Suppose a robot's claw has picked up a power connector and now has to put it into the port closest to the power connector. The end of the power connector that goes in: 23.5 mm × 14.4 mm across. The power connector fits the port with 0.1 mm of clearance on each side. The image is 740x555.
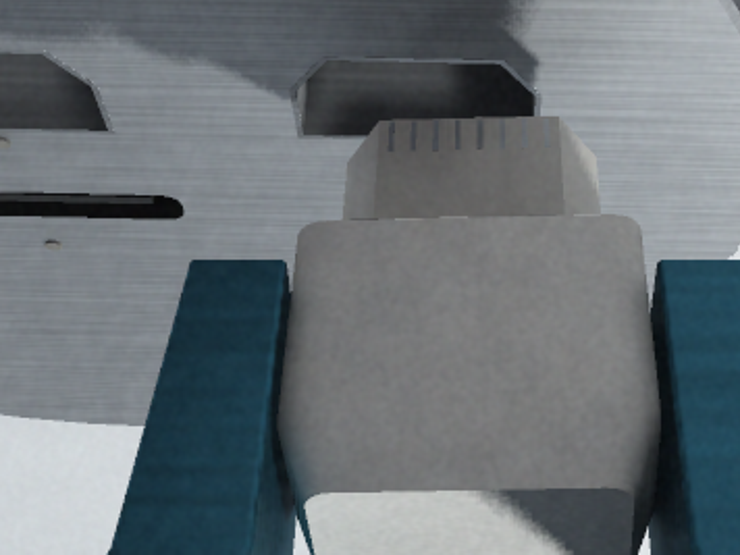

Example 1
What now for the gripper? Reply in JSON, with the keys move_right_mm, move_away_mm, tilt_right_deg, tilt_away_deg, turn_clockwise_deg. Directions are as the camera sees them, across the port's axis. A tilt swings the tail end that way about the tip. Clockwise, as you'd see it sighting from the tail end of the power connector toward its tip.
{"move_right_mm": -5.7, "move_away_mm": 2.4, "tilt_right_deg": -1, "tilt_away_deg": 12, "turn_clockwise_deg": 2}
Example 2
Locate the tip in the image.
x=471, y=167
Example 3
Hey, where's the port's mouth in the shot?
x=415, y=100
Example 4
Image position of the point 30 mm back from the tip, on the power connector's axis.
x=471, y=458
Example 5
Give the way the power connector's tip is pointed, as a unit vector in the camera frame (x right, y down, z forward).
[0.00, -0.65, 0.76]
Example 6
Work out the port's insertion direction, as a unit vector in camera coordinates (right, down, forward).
[0.02, -0.80, 0.60]
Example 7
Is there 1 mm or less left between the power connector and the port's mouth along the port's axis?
No
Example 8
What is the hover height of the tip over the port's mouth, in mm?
8.5 mm
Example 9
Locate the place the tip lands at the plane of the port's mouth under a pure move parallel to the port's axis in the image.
x=474, y=90
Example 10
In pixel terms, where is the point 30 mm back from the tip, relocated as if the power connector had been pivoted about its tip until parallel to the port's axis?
x=463, y=491
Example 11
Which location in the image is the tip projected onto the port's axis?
x=411, y=177
